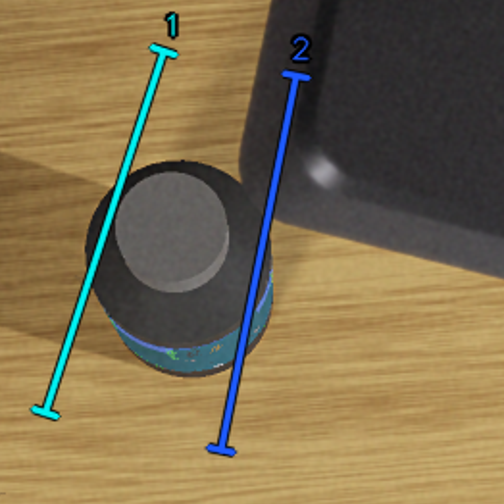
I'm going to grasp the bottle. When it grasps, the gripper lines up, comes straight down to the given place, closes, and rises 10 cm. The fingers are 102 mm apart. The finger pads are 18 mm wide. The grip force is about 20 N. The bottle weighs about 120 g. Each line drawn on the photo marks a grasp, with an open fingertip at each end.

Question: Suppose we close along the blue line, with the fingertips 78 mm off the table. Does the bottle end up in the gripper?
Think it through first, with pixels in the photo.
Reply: Open fingertips: [221, 450] and [296, 75]
Way in: clear.
The fingers overlap it by 26 mm from their tips.
They meet a corner or a slope.
That's too steep for friction to hold.
Answer: No
